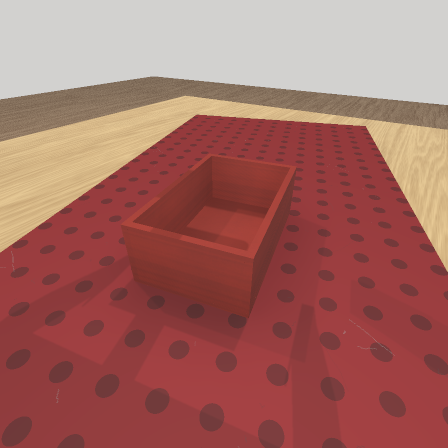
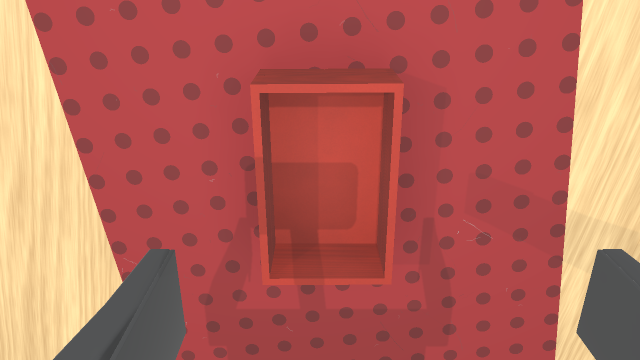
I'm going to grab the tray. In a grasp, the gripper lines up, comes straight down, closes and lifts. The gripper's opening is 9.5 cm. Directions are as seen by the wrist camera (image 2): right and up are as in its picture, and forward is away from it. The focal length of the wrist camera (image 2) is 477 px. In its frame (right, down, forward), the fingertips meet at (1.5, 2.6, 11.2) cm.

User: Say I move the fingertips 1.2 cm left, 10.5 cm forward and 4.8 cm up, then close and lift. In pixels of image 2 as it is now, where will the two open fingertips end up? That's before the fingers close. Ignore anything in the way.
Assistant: (222, 133) and (431, 132)

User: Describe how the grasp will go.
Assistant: The fingers miss it, and close on air.
